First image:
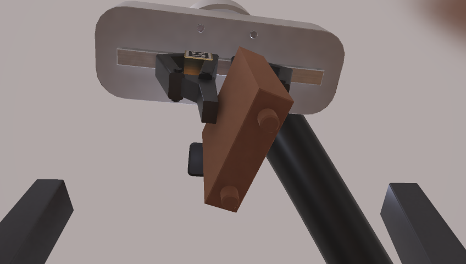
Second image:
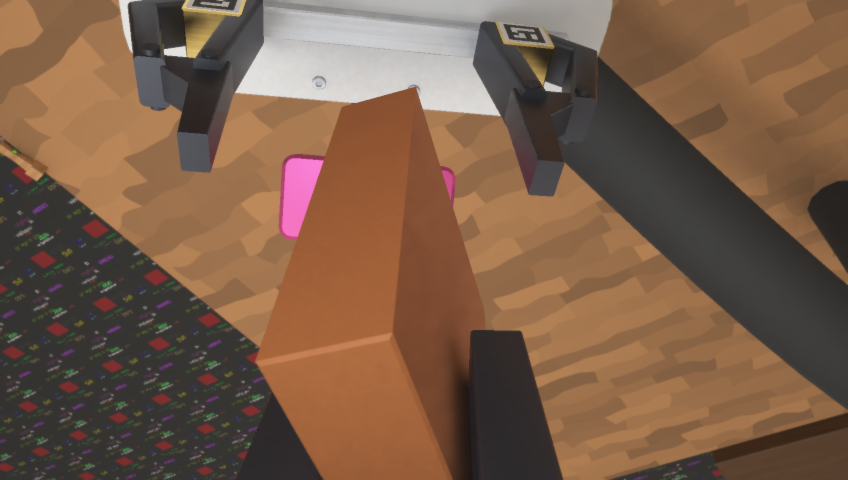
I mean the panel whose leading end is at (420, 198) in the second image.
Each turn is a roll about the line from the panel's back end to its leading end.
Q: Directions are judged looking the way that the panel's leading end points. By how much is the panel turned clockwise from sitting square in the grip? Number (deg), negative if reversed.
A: -16

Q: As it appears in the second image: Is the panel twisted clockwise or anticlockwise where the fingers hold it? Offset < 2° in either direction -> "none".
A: anticlockwise

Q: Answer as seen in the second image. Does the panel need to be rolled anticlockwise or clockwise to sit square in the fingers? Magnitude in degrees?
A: 16° clockwise

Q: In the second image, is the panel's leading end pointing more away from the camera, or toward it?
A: away
